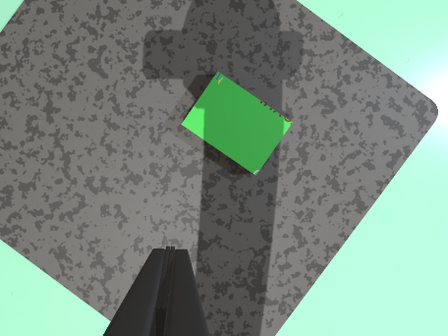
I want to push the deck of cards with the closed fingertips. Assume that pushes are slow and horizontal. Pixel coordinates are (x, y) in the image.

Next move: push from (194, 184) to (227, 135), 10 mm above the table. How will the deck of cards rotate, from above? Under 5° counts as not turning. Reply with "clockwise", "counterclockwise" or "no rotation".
no rotation
